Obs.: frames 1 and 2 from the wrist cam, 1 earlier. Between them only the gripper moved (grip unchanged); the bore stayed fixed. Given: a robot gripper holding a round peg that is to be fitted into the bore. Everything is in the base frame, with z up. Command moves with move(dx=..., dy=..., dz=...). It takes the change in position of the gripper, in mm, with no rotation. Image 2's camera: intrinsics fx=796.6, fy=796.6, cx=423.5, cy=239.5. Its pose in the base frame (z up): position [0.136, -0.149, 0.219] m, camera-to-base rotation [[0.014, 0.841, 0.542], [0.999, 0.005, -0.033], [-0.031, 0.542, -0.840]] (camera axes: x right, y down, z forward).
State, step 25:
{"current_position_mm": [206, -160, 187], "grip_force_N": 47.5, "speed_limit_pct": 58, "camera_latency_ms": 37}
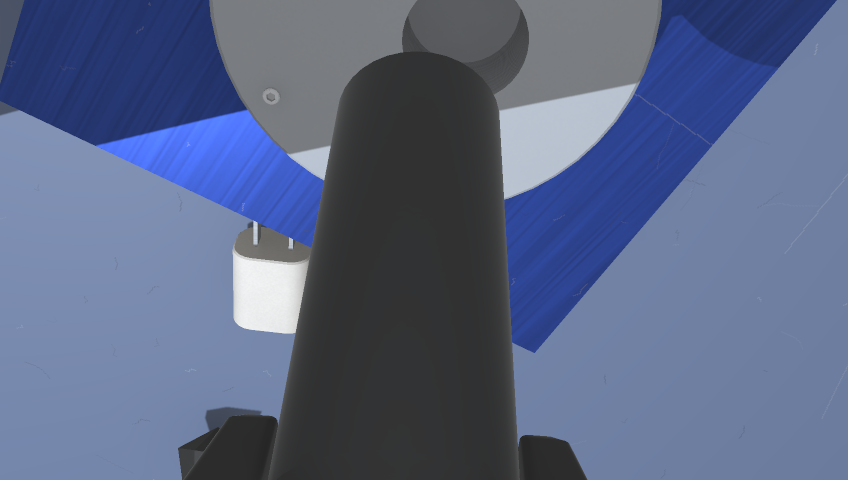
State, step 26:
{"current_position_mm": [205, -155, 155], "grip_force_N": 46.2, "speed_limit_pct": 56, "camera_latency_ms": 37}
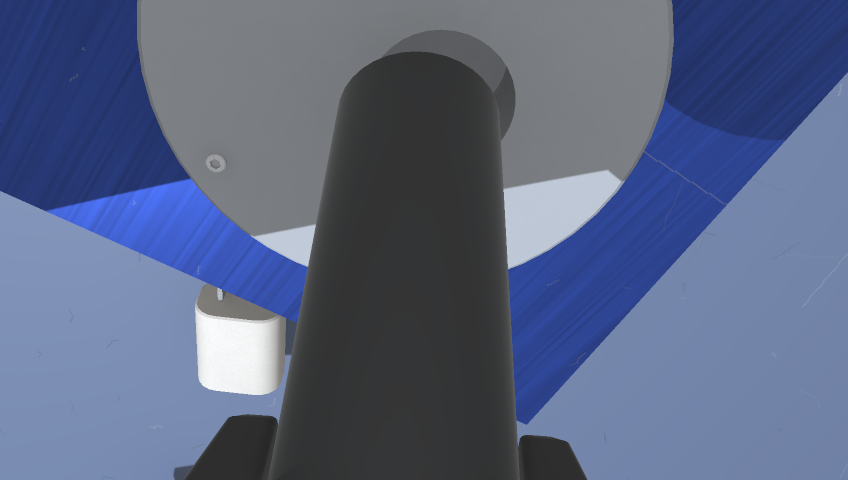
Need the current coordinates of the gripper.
[205, -155, 155]
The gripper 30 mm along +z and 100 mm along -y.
move(dx=0, dy=-100, dz=30)
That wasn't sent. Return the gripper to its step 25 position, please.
move(dx=1, dy=-5, dz=32)
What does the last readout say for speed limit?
56%
